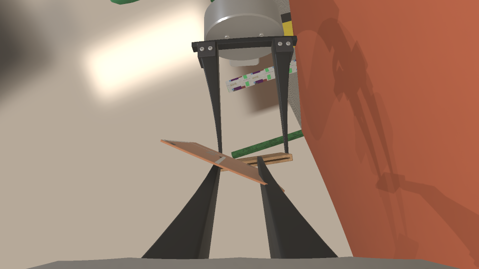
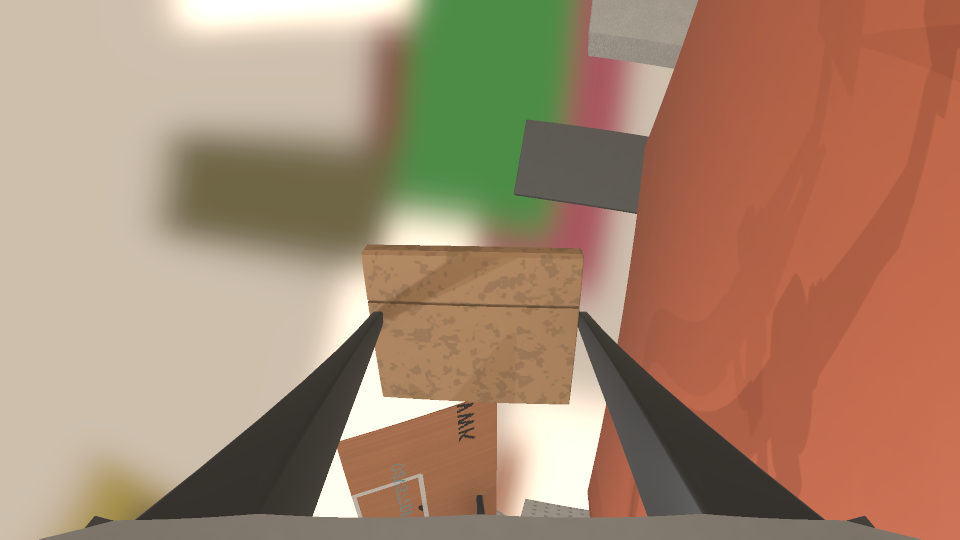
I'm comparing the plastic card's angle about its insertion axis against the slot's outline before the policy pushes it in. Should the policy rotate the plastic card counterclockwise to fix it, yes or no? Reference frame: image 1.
Yes.
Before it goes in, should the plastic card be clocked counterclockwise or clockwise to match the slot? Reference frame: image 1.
counterclockwise
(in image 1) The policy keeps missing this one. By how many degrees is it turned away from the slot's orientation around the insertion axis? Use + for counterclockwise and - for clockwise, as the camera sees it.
-31°
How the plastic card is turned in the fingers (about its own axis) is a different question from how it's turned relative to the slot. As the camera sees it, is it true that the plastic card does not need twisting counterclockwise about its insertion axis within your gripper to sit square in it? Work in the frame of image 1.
No
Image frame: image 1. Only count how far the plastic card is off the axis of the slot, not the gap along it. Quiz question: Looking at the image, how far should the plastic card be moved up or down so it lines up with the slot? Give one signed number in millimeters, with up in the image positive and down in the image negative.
-4.6 mm
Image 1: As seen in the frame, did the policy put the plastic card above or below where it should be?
Above
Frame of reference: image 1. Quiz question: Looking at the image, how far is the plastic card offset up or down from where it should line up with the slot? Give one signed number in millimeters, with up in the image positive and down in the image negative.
+4.6 mm
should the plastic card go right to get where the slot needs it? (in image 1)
yes
